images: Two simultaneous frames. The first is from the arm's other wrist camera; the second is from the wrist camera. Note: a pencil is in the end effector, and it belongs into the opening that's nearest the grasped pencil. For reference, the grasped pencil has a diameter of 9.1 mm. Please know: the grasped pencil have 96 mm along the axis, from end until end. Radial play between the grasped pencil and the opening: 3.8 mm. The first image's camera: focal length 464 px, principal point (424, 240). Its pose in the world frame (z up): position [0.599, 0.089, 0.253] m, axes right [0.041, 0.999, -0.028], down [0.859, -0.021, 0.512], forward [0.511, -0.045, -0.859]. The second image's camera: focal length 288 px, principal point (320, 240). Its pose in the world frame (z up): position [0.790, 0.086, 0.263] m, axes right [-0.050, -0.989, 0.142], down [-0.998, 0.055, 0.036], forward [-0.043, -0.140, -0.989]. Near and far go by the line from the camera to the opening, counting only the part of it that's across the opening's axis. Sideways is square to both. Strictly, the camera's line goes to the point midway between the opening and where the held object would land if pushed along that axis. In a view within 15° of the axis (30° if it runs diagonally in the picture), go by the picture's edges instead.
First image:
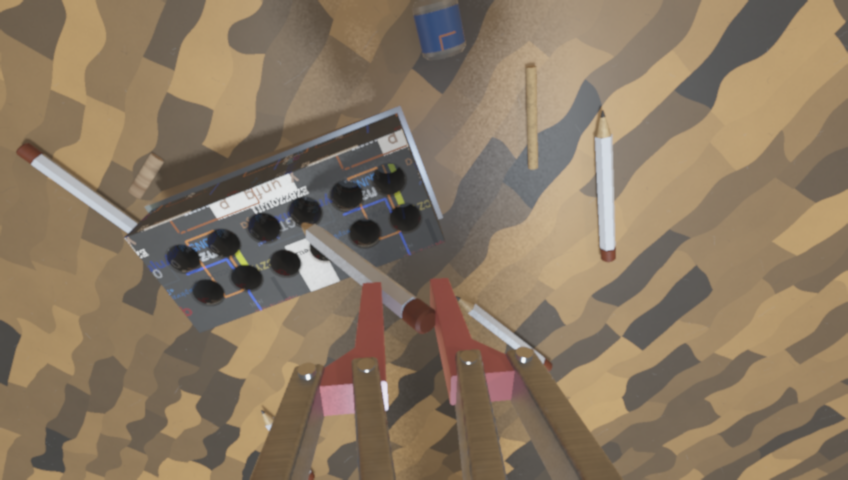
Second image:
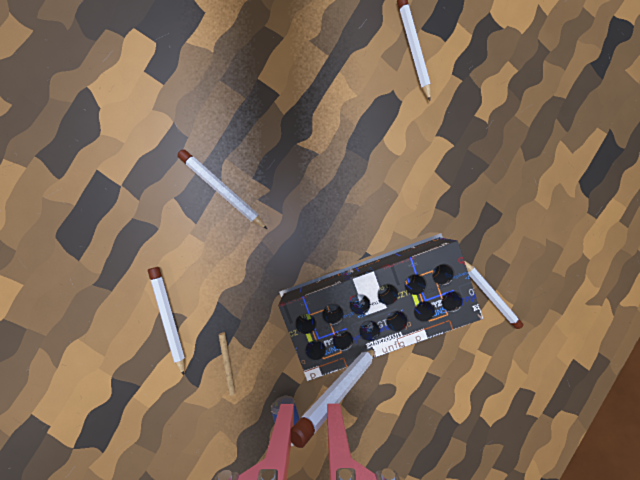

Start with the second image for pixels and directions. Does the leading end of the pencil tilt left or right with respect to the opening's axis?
right
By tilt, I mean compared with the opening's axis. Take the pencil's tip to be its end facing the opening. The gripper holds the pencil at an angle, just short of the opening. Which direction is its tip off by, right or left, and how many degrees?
Right, 29 degrees
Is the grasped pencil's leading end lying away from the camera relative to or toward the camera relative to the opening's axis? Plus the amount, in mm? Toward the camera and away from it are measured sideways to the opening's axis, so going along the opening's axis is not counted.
away, 3.6 mm
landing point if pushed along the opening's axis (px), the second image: (368, 336)
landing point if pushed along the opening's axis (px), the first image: (306, 204)
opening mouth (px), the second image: (370, 331)
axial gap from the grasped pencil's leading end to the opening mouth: 21.8 mm
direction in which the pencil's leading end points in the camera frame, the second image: [0.52, -0.09, 0.85]
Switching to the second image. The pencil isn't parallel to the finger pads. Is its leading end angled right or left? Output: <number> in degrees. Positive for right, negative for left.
32
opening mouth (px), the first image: (305, 212)
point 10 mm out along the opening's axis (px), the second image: (372, 336)
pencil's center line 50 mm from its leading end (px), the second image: (342, 385)
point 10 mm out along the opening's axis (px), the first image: (302, 220)
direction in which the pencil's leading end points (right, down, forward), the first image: [-0.61, -0.36, 0.70]
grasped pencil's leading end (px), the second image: (373, 349)
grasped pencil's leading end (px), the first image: (300, 223)
